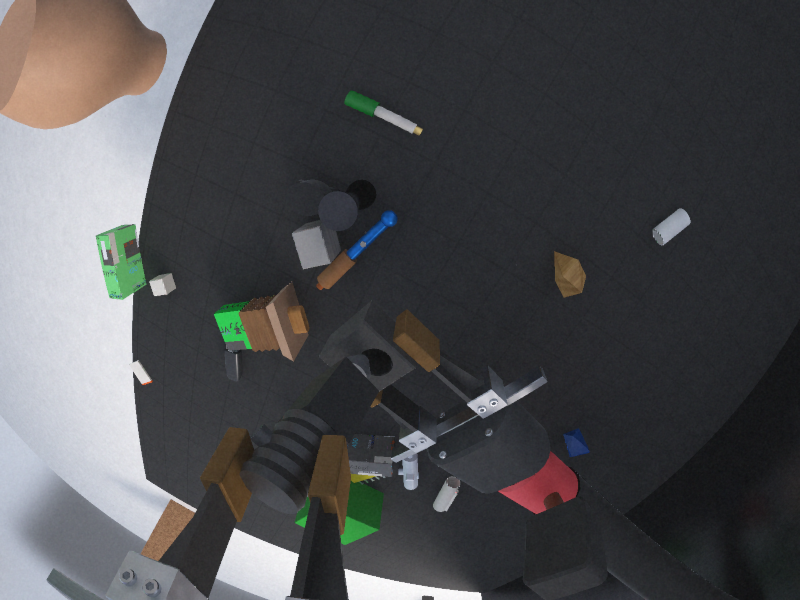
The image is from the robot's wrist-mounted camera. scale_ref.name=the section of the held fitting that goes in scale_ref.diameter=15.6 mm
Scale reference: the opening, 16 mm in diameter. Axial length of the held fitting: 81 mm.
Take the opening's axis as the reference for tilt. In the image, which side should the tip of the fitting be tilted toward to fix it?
Left

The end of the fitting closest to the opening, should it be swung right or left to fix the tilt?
It should be swung left.

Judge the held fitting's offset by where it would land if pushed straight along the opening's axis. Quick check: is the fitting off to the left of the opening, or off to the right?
It's off to the left.

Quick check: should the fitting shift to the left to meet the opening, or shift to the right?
It should shift to the right.
